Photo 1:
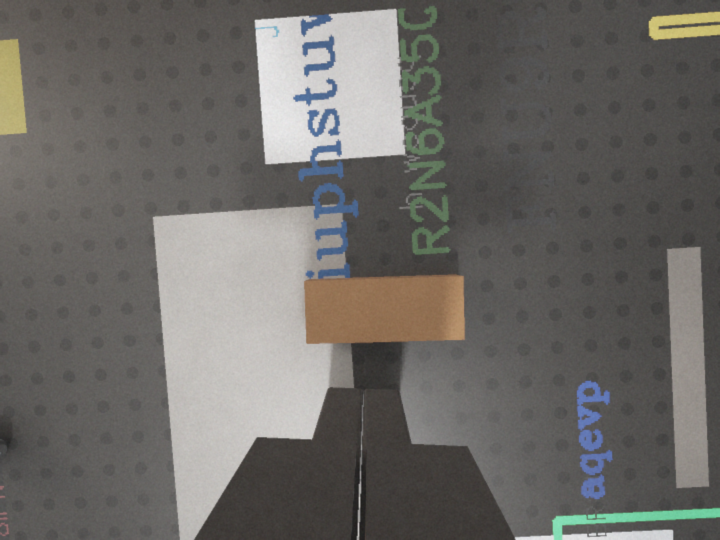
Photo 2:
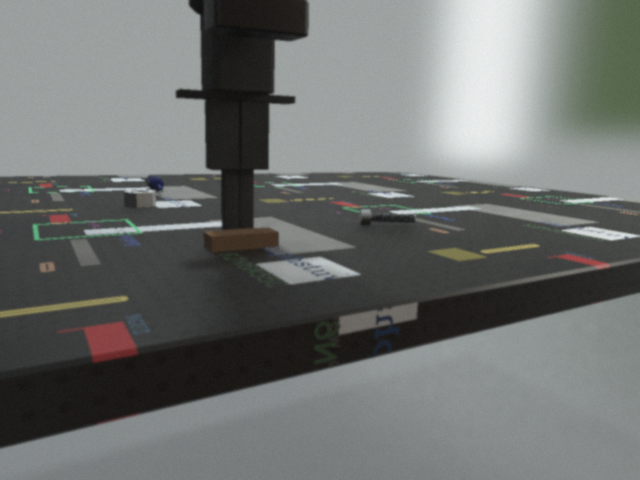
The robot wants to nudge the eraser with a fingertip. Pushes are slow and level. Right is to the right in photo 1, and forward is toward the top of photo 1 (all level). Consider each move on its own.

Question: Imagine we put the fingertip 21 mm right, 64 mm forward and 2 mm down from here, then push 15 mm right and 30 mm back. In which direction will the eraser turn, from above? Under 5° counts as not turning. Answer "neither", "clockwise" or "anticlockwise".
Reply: clockwise

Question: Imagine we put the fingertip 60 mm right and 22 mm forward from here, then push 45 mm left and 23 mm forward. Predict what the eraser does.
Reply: It slides, and turns counterclockwise by about 20° (seen from above).

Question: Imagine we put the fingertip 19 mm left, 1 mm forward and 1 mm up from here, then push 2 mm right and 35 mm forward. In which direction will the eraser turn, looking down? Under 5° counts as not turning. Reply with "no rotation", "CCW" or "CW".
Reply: CW

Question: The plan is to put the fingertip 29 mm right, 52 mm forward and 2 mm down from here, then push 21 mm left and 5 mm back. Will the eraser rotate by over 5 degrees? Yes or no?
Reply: No

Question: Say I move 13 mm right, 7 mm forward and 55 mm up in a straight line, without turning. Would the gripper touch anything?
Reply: No.

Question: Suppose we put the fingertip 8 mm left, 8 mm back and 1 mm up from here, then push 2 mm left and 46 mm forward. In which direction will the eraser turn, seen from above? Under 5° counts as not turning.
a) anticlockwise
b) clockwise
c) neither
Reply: b

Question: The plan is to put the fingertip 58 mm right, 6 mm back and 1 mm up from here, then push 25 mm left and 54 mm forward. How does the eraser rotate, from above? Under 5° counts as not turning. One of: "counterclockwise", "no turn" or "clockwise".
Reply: counterclockwise

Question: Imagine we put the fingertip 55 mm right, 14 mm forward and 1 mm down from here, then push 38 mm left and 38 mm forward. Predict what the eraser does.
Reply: It slides, and turns counterclockwise by about 45° (seen from above).

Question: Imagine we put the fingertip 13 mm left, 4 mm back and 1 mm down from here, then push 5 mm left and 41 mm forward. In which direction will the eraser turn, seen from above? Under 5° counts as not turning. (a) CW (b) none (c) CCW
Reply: a
